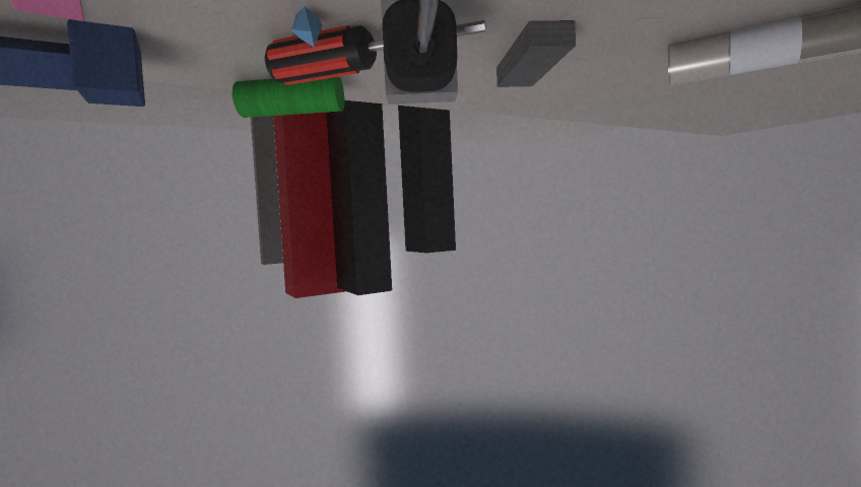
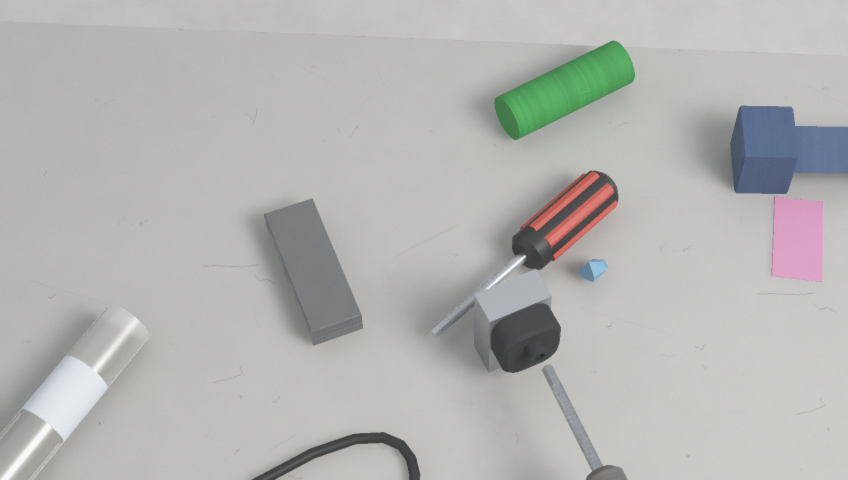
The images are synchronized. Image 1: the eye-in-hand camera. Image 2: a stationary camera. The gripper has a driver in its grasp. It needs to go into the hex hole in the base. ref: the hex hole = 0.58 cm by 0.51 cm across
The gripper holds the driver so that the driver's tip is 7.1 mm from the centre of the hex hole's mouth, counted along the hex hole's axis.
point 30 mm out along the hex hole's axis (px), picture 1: x=422, y=9
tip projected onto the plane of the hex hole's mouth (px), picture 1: x=422, y=53
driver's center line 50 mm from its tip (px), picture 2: x=595, y=463
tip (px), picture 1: x=422, y=46
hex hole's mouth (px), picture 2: x=539, y=357
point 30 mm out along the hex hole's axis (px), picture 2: x=570, y=412
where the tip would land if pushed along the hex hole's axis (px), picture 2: x=539, y=354
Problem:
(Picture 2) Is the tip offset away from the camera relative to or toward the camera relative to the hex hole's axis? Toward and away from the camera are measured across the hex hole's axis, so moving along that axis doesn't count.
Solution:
toward
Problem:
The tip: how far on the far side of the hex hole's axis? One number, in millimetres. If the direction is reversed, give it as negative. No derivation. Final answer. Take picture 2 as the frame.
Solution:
-2.7
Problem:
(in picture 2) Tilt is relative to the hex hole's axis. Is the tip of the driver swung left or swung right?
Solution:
It's swung right.
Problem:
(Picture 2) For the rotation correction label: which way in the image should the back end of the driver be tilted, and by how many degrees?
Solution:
Right, 3°
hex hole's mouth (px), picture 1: x=421, y=46
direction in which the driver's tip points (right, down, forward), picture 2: [-0.37, -0.78, 0.50]
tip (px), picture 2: x=546, y=367
